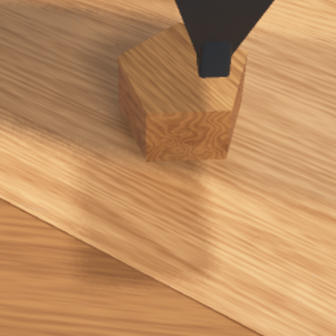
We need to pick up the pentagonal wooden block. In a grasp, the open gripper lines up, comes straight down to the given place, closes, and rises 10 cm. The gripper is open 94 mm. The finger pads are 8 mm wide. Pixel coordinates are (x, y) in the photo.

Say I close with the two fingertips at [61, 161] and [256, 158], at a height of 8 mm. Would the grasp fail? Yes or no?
Yes
